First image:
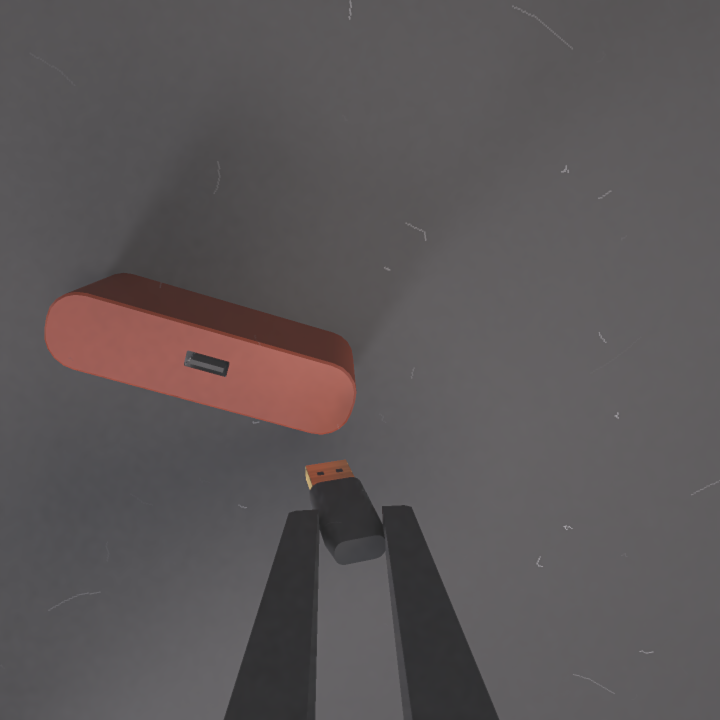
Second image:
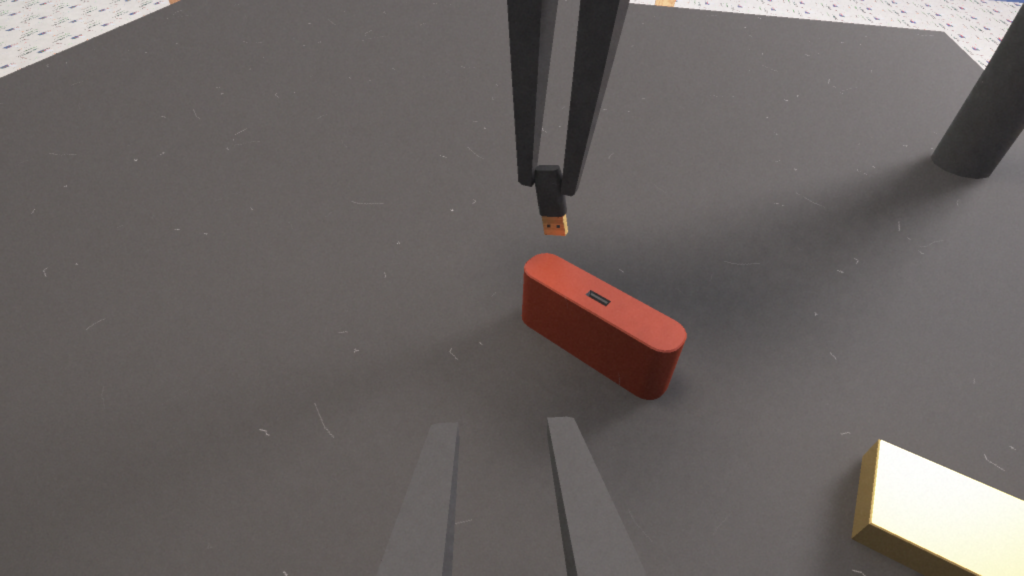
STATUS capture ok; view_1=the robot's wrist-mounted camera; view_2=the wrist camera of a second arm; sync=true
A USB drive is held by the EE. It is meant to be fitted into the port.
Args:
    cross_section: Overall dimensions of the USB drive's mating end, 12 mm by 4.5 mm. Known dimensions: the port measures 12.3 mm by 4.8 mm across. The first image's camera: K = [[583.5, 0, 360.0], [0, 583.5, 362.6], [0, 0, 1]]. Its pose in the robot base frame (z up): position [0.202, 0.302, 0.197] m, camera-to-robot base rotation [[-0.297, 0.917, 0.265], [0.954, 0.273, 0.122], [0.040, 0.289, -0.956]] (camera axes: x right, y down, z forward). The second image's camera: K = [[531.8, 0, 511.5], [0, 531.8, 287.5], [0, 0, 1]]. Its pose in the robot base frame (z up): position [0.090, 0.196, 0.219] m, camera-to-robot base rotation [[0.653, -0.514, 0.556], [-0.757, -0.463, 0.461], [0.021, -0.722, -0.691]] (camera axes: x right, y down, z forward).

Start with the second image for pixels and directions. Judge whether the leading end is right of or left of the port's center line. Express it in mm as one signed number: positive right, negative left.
-25.5

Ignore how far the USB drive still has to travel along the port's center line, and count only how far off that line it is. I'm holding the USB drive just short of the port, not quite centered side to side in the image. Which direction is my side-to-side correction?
Rightward.

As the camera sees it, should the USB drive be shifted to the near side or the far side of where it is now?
the near side

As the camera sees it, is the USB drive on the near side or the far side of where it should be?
the far side

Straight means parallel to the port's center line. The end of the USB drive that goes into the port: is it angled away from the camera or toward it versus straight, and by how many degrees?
Toward the camera, 6°

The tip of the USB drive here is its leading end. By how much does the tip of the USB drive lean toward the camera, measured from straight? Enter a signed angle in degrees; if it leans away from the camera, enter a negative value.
6°

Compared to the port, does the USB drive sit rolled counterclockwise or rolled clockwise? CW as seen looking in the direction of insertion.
Counterclockwise

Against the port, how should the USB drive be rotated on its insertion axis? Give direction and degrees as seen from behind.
Clockwise 19°

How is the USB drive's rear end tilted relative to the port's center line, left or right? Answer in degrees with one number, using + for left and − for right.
12
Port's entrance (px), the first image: (206, 363)
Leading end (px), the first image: (326, 469)
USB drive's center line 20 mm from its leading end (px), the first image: (342, 507)
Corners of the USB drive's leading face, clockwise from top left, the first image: (304, 465), (346, 458), (346, 472), (305, 479)
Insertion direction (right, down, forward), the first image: [-0.04, -0.29, 0.96]
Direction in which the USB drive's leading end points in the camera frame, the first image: [-0.26, -0.33, 0.91]
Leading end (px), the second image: (556, 233)
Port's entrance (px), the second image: (598, 298)
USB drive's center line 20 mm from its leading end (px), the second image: (551, 199)
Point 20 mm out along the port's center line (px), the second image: (603, 267)
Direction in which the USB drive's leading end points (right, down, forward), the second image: [0.17, 0.80, 0.58]
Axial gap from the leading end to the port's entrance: 8.0 mm
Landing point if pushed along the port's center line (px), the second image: (554, 245)
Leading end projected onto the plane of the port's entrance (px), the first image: (326, 456)

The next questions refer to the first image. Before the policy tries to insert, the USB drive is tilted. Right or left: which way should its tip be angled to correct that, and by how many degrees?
Right, 13 degrees

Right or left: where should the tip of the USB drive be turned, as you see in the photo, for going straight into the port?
right
